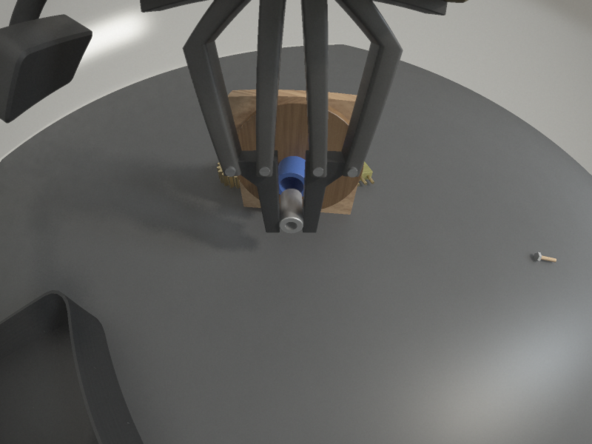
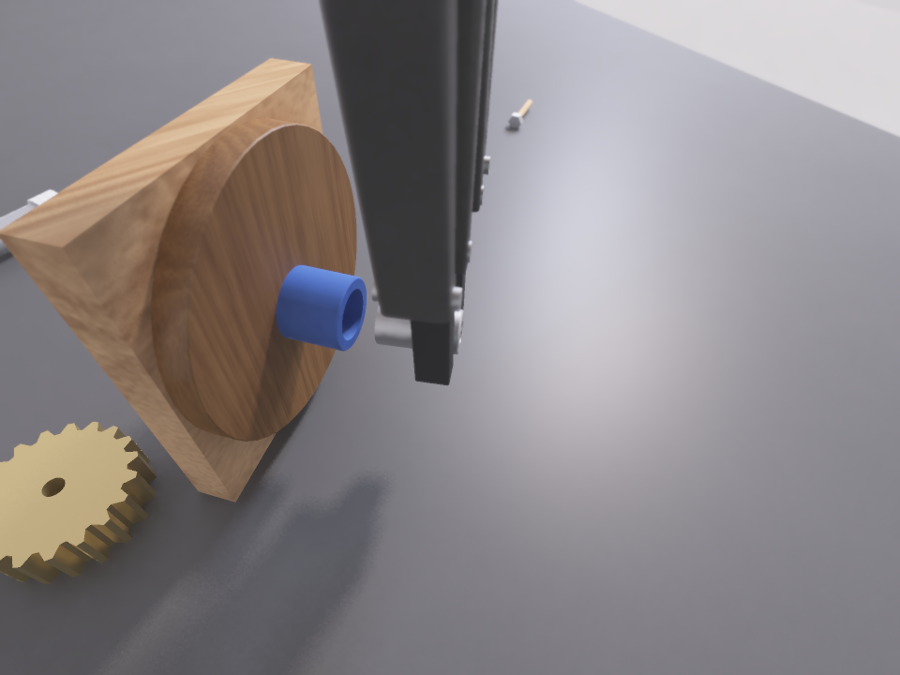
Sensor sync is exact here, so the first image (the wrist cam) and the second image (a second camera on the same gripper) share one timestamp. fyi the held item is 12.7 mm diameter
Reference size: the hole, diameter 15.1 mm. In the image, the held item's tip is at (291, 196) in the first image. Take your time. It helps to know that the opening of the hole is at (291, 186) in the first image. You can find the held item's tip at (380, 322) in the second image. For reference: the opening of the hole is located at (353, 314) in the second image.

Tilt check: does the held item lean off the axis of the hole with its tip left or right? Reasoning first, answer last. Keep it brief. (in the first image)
Tip at (291, 196)
20 mm back along its center line: (291, 221)
If it were straight, that would be at (287, 221)
The difference has a component of 3.4 px right
At about 1.86 px/mm, that's 3.4 / 1.86 = 1.8 mm
Its back end leans asin(1.8 / 20) = 5° that way, so its tip points left
Final answer: Left
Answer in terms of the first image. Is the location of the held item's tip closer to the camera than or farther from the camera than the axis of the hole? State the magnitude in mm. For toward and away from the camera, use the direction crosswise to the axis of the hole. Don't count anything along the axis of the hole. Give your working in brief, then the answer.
The first image: tip at (291, 196), hole at (291, 186)
The second image: tip at (380, 322), hole at (353, 314)
Let g be the gap along the axis, d the offset away from the first image's camera, and s the offset to the right in the first image
s ≈ 0.8 mm
In the first image it looks 6.2 mm out along the axis: 0.65 g + 0.76 d = 6.2
In the second image it looks 8.1 mm out along the axis: 0.94 g + 0.23 d + 0.25 s = 8.1
Solving: g = 8.1 mm, d = 1.2 mm
Final answer: 1.2 mm farther
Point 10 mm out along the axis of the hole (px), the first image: (289, 197)
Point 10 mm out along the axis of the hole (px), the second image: (386, 321)
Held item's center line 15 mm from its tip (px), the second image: (432, 328)
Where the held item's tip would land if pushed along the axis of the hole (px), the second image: (354, 316)
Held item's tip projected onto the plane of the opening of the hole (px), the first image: (292, 188)
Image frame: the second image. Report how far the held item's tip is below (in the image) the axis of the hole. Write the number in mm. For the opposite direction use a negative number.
0.4
